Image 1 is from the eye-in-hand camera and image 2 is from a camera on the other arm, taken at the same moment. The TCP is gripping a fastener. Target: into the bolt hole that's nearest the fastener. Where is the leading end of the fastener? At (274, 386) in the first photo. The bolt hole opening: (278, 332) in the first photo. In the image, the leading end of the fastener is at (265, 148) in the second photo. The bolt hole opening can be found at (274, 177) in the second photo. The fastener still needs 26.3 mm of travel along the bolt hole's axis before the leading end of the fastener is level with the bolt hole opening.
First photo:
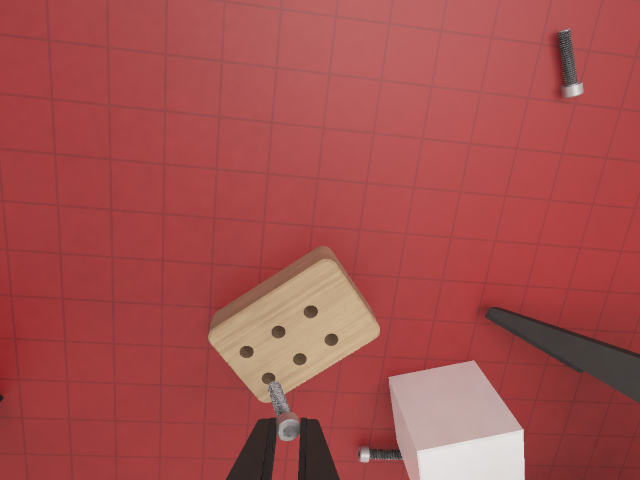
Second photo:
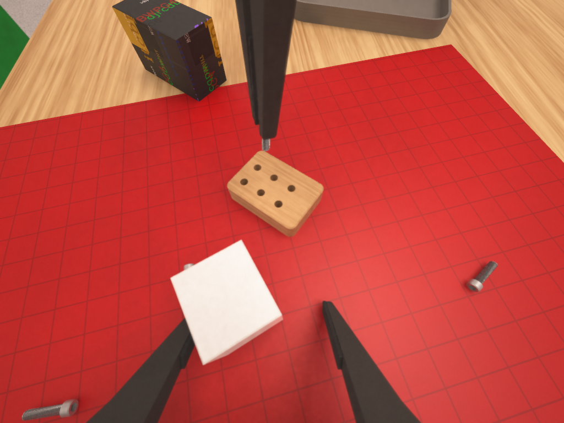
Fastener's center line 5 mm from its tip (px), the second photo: (265, 142)
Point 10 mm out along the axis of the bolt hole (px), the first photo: (278, 347)
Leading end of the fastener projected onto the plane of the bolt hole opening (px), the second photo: (268, 177)
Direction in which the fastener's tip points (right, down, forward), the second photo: [-0.10, 0.30, 0.95]
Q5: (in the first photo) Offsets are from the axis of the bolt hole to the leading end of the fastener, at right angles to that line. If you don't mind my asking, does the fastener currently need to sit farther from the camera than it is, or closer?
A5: closer
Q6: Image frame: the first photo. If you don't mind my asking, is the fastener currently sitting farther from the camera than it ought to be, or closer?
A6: farther
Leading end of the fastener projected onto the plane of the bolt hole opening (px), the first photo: (274, 339)
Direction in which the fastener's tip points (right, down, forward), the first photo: [-0.27, -0.26, 0.93]
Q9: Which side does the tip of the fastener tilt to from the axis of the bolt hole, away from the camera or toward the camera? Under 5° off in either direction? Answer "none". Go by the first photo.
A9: none
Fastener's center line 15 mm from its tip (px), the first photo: (285, 418)
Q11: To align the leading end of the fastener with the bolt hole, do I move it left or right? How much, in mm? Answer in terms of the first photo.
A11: 1.5 mm right
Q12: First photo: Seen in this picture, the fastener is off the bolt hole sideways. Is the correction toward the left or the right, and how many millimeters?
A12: Toward the right, 1.5 mm
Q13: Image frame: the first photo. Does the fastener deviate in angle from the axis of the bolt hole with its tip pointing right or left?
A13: Left
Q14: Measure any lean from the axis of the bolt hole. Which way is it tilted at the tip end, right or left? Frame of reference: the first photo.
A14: left
